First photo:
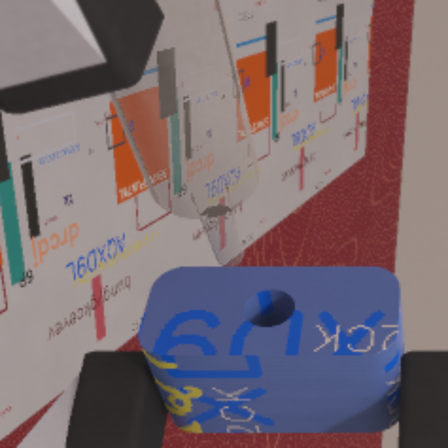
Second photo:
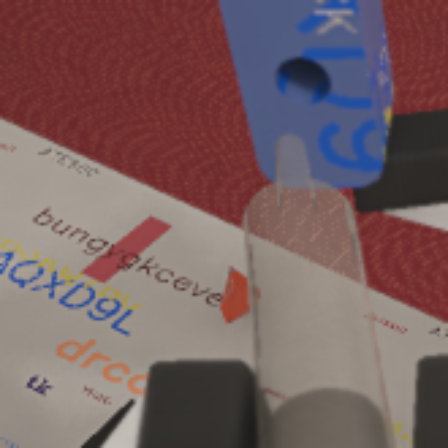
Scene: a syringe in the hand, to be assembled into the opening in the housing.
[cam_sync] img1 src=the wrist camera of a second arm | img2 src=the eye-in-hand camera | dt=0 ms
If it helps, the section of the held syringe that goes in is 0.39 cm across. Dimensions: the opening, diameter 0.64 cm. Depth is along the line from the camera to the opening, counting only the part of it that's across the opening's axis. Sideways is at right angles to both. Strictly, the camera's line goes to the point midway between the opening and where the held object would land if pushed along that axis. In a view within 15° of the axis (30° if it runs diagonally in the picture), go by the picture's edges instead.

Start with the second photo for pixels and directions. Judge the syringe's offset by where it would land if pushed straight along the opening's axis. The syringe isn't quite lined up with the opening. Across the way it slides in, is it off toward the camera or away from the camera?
away
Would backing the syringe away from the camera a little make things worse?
Yes
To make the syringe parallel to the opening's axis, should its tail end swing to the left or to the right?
Left
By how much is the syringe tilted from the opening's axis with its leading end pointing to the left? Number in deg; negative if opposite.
10.7
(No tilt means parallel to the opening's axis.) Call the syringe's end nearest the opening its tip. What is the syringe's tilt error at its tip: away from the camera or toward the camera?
The tip is off by 7.0° away from the camera.
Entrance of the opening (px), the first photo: (269, 308)
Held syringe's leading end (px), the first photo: (229, 256)
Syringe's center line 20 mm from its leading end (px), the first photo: (193, 142)
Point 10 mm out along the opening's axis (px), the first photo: (255, 249)
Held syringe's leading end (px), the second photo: (290, 146)
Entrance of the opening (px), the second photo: (303, 81)
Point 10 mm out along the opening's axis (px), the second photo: (290, 131)
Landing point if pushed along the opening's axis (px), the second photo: (299, 107)
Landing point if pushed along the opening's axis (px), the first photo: (242, 302)
